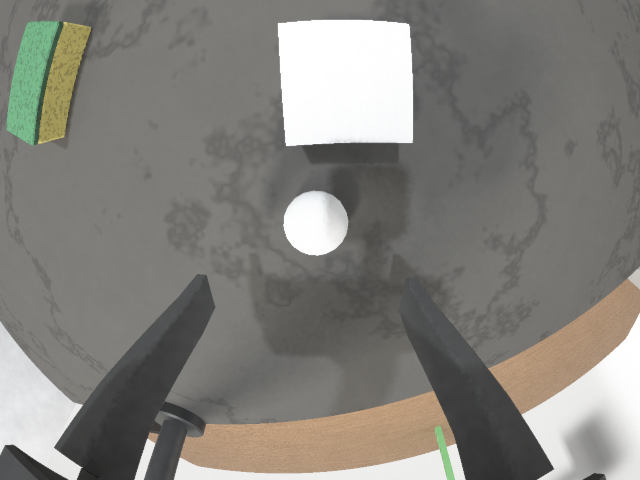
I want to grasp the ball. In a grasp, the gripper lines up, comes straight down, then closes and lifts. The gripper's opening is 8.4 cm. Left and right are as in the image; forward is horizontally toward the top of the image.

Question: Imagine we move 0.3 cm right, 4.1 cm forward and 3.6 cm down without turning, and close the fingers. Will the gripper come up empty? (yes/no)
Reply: yes
